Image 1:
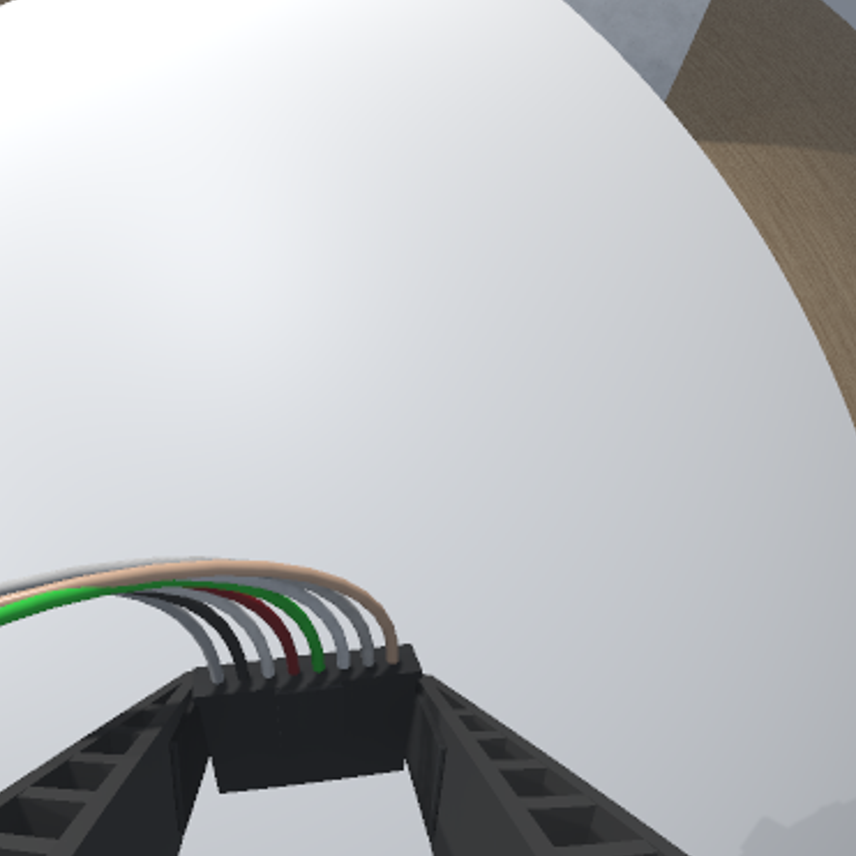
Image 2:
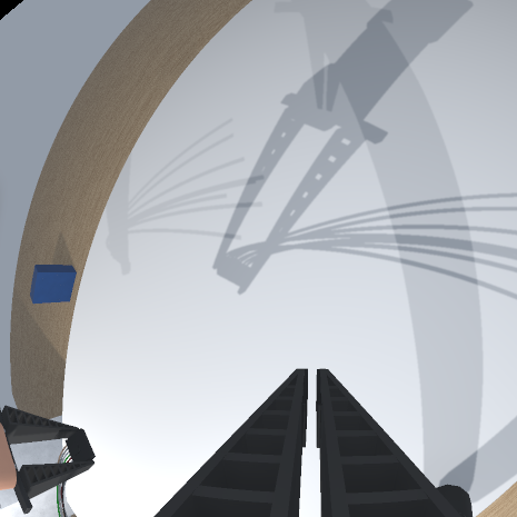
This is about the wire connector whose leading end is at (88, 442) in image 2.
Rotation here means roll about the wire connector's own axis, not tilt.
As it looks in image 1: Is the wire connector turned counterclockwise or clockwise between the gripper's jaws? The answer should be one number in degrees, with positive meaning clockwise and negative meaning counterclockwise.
-9
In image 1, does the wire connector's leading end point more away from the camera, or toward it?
away
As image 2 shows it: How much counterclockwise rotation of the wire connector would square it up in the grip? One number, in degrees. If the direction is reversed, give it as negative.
9
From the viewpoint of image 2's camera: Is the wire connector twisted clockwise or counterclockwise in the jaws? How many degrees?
9 deg clockwise
